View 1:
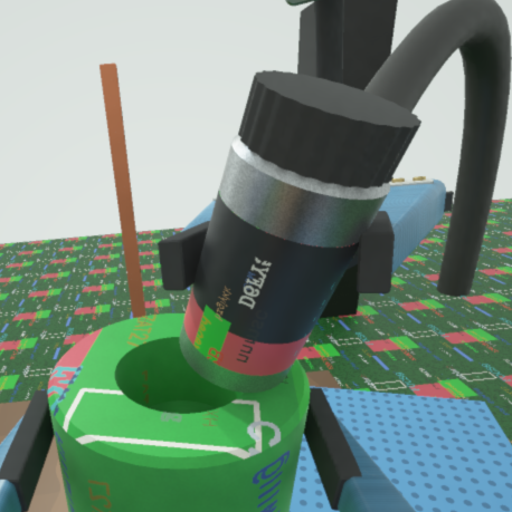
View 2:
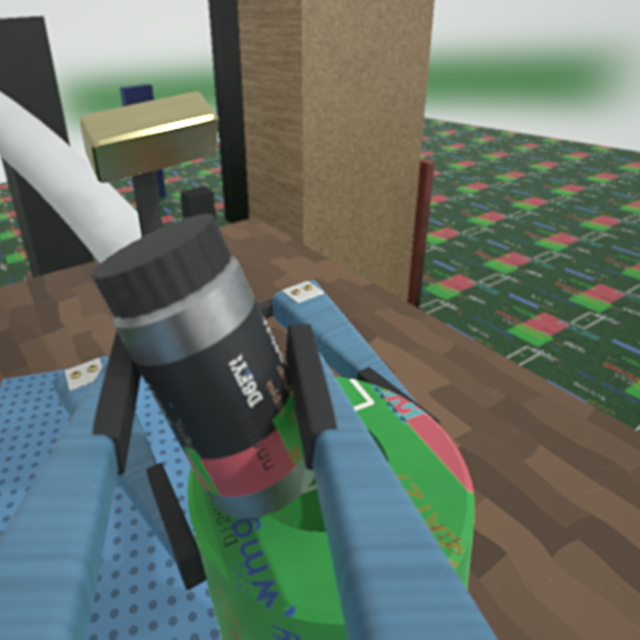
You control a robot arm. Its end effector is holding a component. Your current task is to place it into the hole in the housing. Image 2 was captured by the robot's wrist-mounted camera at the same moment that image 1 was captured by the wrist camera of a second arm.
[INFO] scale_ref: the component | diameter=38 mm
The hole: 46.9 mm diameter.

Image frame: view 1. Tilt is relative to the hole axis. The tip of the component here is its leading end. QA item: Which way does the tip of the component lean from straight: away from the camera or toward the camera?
The tip leans 13.5° away from the camera.
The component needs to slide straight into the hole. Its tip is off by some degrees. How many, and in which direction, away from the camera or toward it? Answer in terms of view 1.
13.5 degrees, away from the camera.
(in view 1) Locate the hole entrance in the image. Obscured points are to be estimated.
[182, 369]
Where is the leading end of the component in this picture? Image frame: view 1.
[233, 351]
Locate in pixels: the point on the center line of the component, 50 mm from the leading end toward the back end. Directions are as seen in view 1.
[286, 219]
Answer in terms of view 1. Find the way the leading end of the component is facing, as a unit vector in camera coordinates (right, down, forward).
[-0.19, 0.73, 0.66]
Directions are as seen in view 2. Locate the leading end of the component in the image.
[266, 469]
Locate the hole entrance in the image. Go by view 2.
[315, 463]
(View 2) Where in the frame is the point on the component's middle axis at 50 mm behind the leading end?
[198, 335]
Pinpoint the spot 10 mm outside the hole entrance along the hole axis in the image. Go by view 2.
[313, 440]
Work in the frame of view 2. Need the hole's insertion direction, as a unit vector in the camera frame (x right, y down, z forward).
[0.14, 0.90, 0.42]
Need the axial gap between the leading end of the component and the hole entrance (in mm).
7.4 mm
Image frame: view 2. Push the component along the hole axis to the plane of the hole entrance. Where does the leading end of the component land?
[269, 486]
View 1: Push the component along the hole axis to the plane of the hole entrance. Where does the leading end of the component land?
[232, 369]
